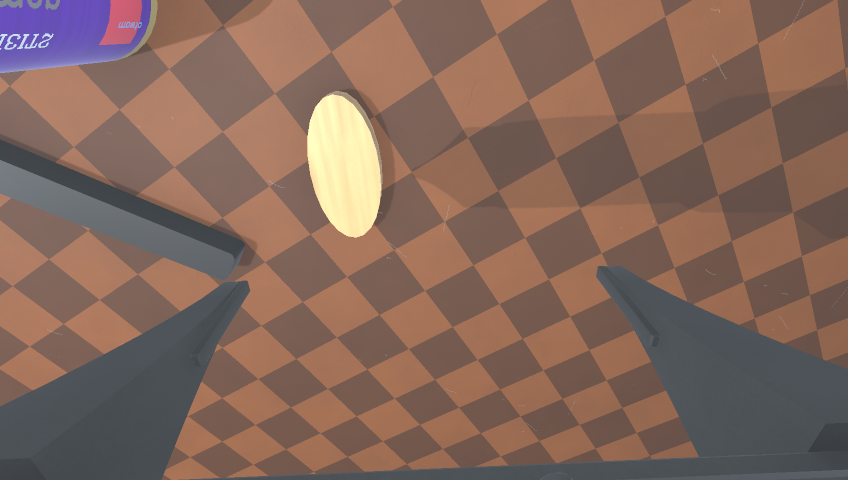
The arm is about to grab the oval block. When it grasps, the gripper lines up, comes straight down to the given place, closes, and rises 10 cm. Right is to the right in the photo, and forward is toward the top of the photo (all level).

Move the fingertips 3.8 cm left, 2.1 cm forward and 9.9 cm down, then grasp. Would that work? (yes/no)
yes
